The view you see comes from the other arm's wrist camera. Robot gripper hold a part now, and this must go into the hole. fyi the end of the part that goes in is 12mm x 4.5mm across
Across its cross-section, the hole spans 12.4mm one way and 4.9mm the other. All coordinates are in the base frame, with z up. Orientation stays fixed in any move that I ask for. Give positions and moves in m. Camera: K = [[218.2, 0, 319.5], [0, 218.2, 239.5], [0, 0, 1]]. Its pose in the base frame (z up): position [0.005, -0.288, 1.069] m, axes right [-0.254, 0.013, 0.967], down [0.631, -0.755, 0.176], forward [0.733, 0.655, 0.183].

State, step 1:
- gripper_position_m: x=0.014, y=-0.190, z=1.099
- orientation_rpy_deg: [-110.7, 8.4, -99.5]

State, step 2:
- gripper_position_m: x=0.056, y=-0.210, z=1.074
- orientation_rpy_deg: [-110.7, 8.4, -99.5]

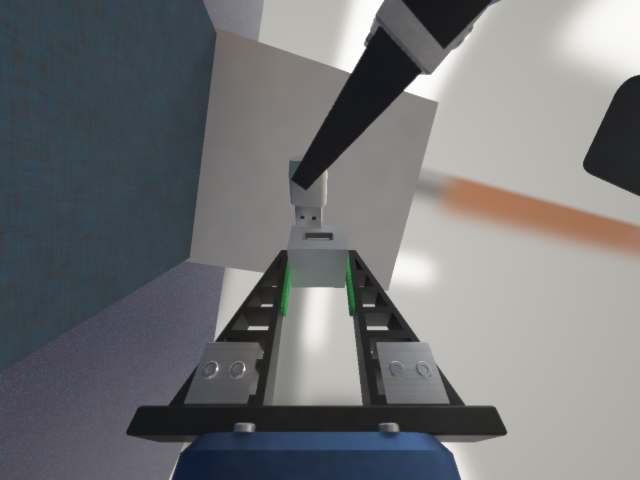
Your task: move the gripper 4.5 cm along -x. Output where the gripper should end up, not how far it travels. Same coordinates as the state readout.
x=0.011, y=-0.210, z=1.074

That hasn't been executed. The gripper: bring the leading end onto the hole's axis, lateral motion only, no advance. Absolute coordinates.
x=0.053, y=-0.218, z=1.078

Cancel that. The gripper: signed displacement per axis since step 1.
x=0.042, y=-0.020, z=-0.025

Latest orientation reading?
[-110.7, 8.4, -99.5]

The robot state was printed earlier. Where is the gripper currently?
x=0.056, y=-0.210, z=1.074
